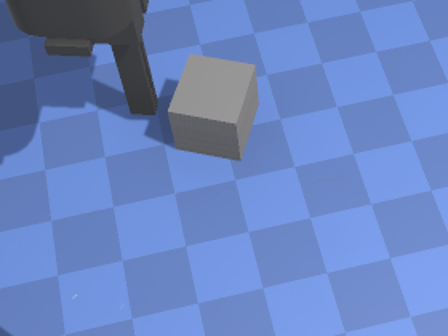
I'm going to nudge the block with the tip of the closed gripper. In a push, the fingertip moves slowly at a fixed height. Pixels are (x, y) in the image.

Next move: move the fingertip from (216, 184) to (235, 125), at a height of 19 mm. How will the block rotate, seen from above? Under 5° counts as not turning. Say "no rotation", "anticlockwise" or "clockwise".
anticlockwise

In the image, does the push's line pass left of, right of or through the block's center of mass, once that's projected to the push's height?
Right of it

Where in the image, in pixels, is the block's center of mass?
(215, 107)
